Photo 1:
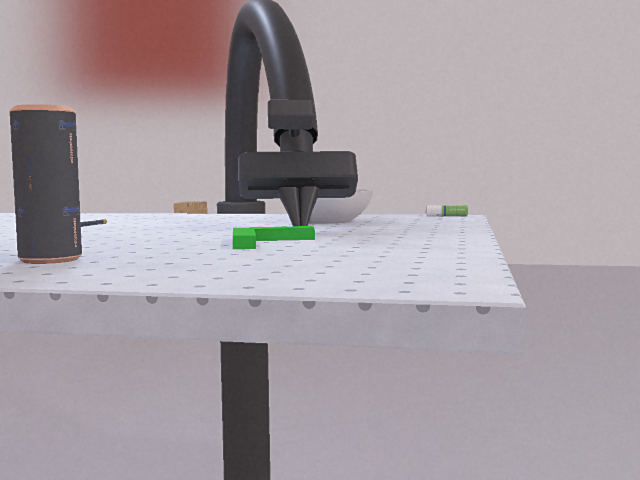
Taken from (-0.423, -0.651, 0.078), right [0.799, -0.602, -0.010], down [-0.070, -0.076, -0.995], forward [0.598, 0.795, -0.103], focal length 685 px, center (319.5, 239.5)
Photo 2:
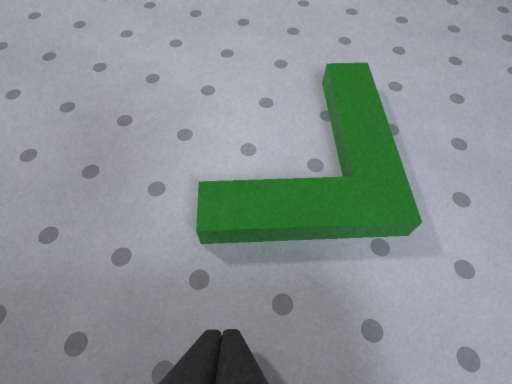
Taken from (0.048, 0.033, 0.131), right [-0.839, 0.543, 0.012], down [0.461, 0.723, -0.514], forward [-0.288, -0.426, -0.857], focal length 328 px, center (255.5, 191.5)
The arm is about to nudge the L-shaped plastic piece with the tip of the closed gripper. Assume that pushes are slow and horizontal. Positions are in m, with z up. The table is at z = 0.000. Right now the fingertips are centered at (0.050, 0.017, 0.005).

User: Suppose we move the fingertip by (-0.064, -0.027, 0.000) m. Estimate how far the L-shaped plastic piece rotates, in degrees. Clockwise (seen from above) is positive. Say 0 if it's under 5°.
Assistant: 0
